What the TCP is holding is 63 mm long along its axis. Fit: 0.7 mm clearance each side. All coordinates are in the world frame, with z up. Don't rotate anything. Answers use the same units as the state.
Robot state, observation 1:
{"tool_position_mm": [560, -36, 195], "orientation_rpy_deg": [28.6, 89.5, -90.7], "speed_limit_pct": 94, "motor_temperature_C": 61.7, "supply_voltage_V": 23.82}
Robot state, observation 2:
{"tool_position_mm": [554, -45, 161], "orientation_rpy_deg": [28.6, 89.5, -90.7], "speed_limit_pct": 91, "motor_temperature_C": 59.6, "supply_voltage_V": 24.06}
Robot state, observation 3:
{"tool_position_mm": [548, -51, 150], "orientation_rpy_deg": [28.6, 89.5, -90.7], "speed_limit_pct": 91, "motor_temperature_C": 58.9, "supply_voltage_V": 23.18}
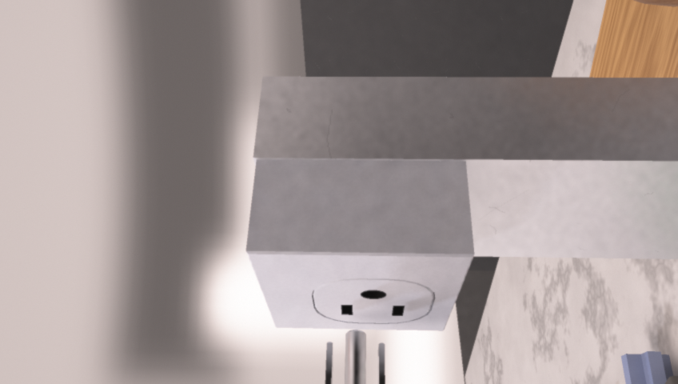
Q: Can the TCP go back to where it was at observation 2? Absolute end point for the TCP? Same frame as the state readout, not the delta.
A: [554, -45, 161]
